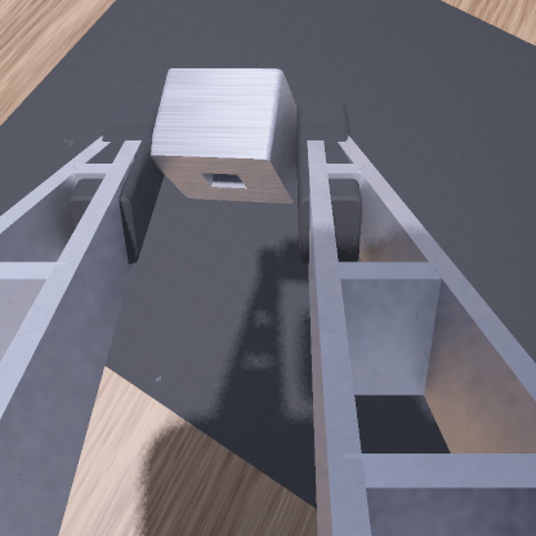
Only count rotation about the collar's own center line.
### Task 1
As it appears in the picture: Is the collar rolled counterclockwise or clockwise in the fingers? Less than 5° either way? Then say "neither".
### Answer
counterclockwise

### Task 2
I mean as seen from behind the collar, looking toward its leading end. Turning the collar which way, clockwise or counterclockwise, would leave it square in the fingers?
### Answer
clockwise
